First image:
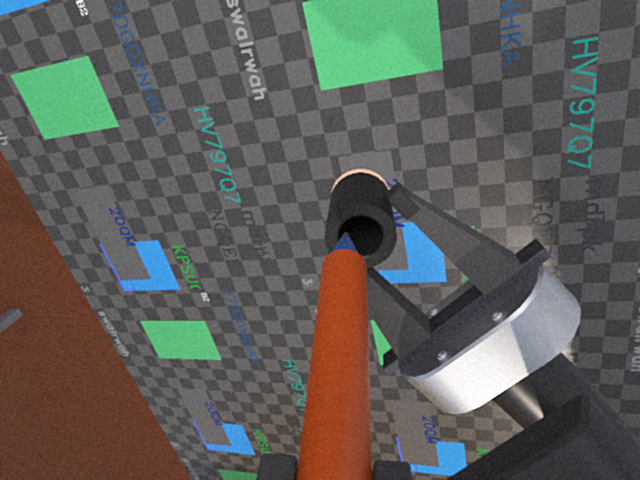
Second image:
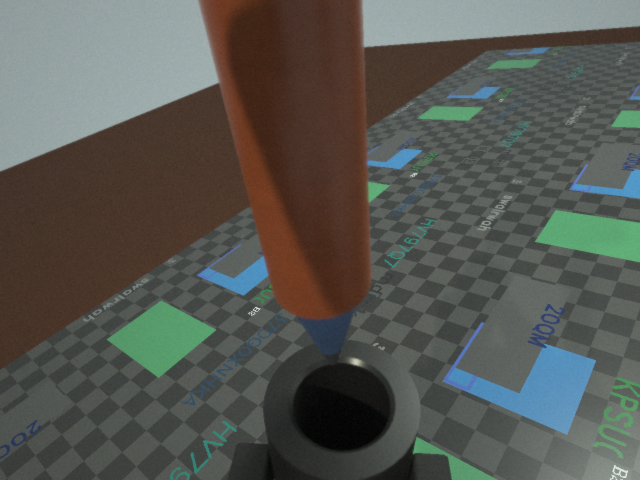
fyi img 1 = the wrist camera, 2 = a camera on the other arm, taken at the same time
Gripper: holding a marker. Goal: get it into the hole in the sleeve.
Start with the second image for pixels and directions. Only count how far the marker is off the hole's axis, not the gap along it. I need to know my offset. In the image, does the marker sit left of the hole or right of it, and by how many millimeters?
Left of it, 1.8 mm

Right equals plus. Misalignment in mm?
-1.8 mm

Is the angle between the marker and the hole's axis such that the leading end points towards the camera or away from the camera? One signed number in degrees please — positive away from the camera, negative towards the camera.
+4

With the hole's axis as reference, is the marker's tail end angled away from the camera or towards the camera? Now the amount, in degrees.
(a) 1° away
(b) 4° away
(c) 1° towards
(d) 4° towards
d

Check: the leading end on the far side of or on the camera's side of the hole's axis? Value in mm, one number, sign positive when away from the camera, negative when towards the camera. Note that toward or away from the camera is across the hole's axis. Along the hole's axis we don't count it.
+7.0

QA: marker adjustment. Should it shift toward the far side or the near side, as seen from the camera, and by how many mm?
Near side, 7.0 mm

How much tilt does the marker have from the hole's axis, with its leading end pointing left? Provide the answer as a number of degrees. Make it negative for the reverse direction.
-4
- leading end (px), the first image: (345, 234)
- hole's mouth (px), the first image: (360, 237)
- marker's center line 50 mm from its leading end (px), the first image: (342, 309)
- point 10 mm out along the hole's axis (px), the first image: (360, 247)
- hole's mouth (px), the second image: (341, 400)
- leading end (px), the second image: (332, 361)
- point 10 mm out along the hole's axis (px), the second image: (341, 371)
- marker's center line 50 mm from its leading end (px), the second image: (304, 161)
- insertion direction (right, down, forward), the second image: [0.00, 0.79, 0.62]
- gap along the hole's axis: 3.8 mm
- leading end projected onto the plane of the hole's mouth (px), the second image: (333, 372)
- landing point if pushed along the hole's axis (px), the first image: (346, 230)

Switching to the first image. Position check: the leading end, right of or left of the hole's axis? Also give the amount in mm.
left, 6.5 mm

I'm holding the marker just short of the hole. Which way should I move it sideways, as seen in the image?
Right.
